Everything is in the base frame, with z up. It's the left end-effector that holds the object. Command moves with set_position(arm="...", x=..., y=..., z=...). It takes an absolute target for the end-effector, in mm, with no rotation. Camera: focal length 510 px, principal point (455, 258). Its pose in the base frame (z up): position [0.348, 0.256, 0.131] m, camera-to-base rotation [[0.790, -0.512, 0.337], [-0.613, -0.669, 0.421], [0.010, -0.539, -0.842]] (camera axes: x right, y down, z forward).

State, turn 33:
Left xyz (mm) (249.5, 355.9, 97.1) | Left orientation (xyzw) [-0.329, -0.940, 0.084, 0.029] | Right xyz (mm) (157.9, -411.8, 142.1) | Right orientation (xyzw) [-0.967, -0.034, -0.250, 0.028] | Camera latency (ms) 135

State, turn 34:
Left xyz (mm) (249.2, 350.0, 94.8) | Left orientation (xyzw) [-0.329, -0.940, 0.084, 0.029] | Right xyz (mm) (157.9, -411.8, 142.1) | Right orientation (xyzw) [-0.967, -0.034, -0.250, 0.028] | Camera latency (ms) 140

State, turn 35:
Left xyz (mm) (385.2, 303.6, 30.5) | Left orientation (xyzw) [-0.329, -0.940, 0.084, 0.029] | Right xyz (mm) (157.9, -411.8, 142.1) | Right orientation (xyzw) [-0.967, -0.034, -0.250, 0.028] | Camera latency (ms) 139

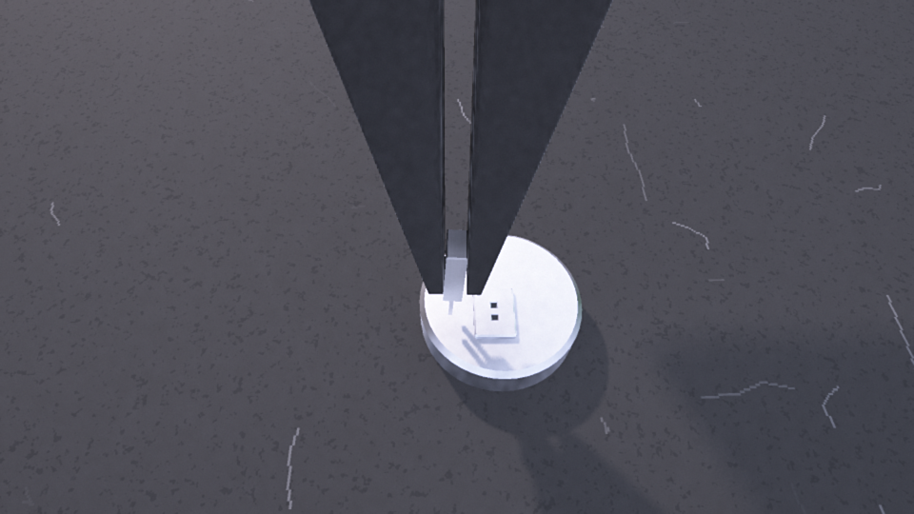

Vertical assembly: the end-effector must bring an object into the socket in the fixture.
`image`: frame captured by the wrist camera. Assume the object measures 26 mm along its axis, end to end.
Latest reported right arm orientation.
[-0.967, -0.034, -0.250, 0.028]
